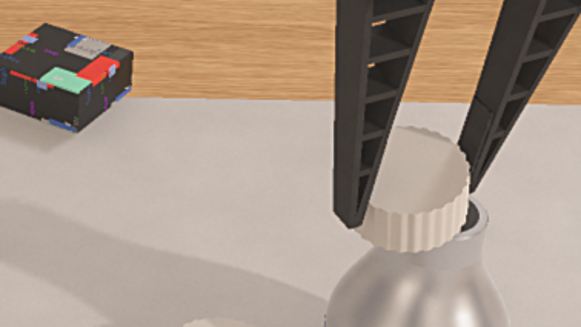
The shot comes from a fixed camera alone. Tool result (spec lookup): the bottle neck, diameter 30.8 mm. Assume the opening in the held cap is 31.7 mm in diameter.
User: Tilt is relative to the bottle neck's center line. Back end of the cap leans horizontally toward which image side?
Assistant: Left
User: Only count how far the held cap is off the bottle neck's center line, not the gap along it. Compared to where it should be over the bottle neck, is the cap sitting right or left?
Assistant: left
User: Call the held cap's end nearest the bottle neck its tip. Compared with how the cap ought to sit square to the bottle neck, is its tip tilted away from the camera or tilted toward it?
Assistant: Away from the camera
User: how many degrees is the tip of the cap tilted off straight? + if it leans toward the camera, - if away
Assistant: -15°
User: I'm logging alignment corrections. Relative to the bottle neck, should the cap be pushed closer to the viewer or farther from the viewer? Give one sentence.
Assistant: It should be pushed farther from the viewer.
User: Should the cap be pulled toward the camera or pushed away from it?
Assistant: pushed
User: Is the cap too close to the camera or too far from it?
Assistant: Too close
